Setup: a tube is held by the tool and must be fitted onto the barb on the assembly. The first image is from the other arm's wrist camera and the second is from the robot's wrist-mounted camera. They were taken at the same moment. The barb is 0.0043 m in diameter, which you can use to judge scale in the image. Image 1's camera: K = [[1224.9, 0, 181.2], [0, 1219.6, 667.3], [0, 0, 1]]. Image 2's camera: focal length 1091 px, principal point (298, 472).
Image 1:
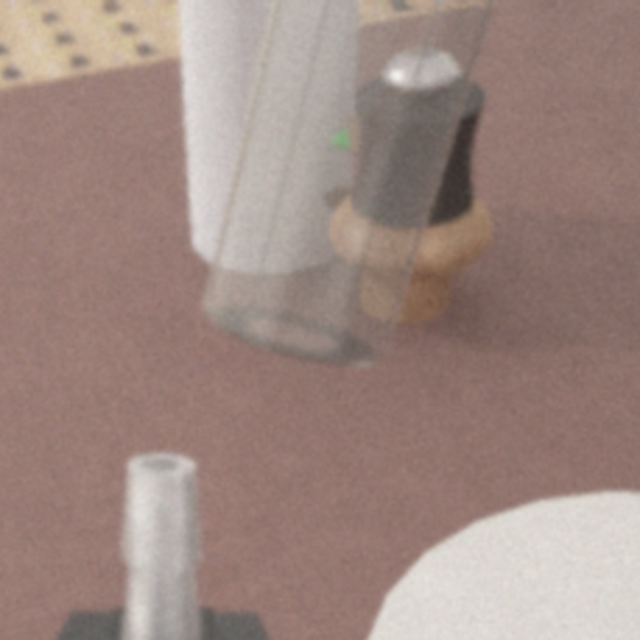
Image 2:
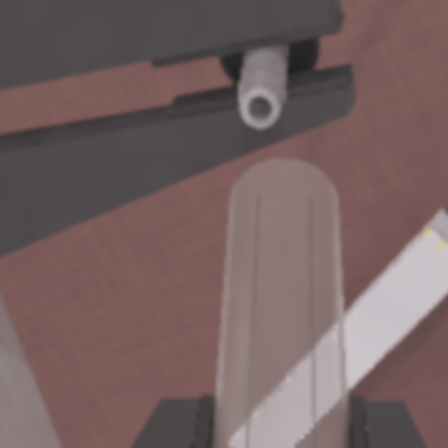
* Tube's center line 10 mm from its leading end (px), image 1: (352, 116)
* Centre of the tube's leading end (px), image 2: (284, 204)
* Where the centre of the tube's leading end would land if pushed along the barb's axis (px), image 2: (285, 177)
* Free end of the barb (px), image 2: (259, 108)
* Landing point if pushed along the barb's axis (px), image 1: (286, 461)
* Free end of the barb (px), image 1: (161, 465)
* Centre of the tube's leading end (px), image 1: (293, 334)

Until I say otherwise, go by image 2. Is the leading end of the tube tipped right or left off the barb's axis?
Left

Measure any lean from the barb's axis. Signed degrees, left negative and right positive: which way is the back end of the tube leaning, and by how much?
+2°
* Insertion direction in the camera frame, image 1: [-0.01, 0.88, 0.47]

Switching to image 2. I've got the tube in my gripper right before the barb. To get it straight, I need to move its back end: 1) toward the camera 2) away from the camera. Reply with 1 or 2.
1

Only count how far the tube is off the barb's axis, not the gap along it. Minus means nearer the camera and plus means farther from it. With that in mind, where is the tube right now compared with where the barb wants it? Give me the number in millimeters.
+6 mm

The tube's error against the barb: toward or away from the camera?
Away
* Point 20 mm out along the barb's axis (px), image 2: (248, 193)
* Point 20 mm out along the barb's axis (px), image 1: (161, 19)
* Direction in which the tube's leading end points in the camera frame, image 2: [0.00, -0.74, 0.68]

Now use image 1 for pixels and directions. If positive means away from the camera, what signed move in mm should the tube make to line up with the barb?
-1 mm
